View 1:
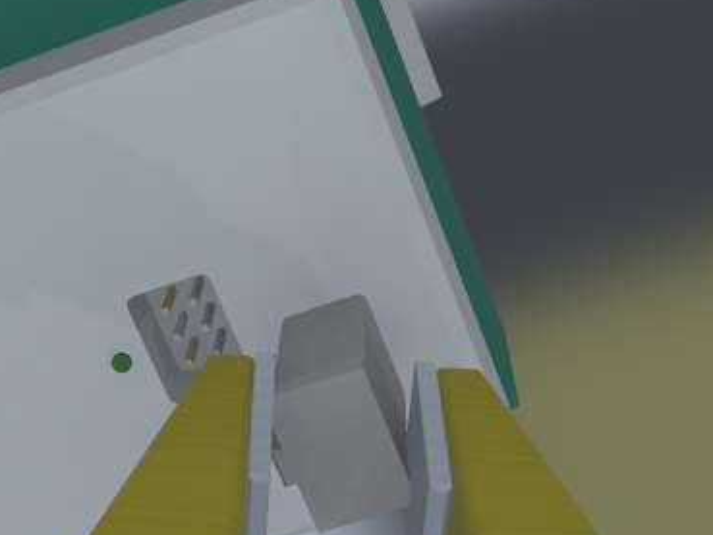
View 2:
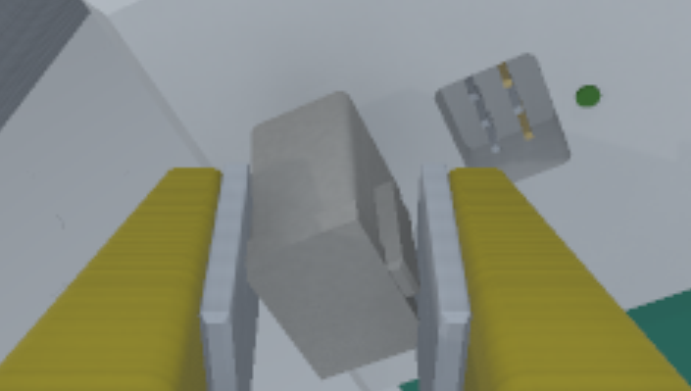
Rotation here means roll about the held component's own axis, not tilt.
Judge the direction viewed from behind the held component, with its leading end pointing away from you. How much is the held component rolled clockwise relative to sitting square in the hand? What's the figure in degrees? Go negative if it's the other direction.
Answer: -25
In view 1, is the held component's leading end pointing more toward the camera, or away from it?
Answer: Away
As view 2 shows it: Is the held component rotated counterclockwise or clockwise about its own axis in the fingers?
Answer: Counterclockwise
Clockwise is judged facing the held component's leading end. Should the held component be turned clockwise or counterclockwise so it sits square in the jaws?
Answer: Counterclockwise
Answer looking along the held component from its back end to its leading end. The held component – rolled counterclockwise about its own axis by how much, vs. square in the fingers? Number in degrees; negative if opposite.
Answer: 25
